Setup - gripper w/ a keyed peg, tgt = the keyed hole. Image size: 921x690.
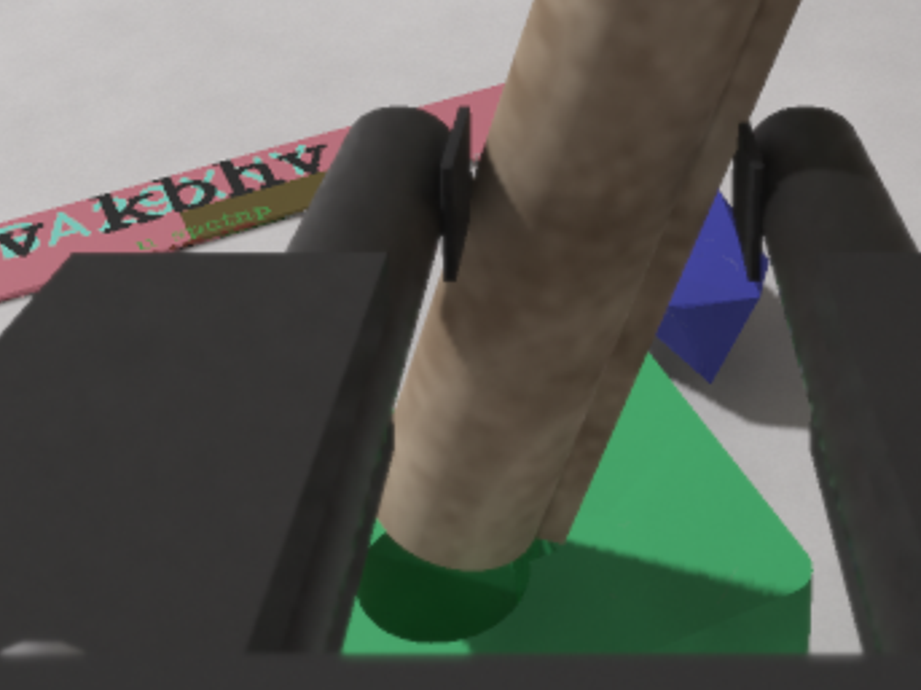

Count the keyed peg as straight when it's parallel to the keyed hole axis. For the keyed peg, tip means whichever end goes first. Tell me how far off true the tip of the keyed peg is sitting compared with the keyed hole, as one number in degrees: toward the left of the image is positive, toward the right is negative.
19.8°
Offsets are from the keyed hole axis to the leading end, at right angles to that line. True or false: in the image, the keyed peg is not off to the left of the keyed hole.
True
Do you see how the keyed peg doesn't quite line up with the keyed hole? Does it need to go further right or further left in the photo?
It needs to go further left.
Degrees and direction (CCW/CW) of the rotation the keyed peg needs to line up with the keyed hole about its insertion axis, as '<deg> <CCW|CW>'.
26.0 CCW
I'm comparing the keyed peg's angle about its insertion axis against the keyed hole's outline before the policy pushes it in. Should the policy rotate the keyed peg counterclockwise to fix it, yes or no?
Yes.
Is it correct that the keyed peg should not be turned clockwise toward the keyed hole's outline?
Yes
